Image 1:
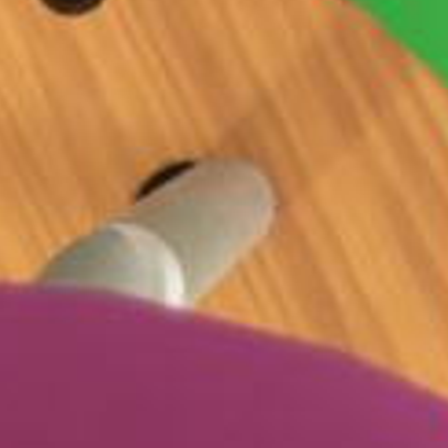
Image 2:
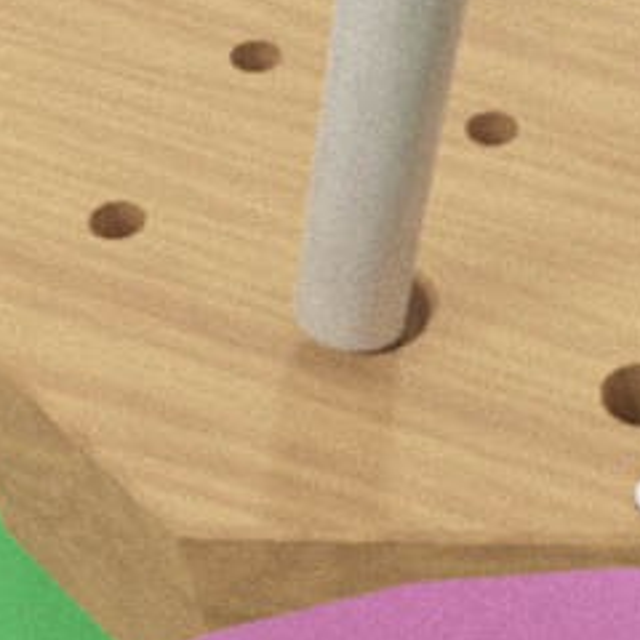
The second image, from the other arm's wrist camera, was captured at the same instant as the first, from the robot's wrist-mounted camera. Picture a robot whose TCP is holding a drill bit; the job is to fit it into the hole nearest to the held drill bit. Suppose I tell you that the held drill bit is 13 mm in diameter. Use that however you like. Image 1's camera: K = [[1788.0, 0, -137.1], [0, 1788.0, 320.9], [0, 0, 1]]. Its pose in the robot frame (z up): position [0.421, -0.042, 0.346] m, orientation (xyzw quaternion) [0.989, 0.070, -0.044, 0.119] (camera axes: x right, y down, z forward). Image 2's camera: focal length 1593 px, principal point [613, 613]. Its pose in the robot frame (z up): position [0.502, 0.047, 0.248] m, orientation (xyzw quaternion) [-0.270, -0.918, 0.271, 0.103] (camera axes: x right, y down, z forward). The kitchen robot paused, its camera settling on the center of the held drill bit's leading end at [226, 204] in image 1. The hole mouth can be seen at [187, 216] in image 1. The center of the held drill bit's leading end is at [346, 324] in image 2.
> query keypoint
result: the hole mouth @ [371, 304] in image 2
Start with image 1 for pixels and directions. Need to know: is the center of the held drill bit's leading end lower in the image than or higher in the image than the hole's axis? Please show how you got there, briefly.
Leading end at [226, 204], hole at [187, 216]
Gap along the axis ≈ 1.5 mm
Pushed straight in, it lands at [225, 202]
Its miss has a component of 15.0 px toward the top of the picture
Scale that way ≈ 7.39 px/mm
Offset = 15.0 / 7.39 = 2.0 mm
Answer: Higher
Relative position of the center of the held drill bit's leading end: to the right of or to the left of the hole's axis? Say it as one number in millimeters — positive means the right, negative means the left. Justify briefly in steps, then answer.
Leading end at [226, 204], hole at [187, 216]
Gap along the axis ≈ 1.5 mm
Pushed straight in, it lands at [225, 202]
Its miss has a component of 37.4 px to the right
Scale that way ≈ 7.58 px/mm
Offset = 37.4 / 7.58 = 4.9 mm
Answer: 4.9
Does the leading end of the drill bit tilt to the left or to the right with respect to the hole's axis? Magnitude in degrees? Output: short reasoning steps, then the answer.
Leading end at [226, 204]
50 mm back along its center line: [142, 269]
If it were straight, that would be at [270, 282]
The difference has a component of 126.4 px to the left
At about 9.53 px/mm, that's 126.4 / 9.53 = 13.3 mm
Its tail end leans asin(13.3 / 50) = 15° that way, so its leading end points to the right
Answer: 15 degrees right
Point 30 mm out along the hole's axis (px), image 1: [205, 260]
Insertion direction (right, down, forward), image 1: [0.10, -0.23, 0.97]
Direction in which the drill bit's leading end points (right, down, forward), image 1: [0.36, -0.20, 0.91]
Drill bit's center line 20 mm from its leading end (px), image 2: [371, 180]
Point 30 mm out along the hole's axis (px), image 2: [347, 101]
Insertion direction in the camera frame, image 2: [-0.04, 0.55, 0.83]
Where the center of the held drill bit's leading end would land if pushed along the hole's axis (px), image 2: [348, 333]
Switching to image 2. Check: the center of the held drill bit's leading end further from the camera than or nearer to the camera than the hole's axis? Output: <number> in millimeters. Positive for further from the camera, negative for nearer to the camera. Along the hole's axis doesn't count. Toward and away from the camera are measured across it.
-4.3
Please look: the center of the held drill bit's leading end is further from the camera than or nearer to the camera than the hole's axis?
Nearer
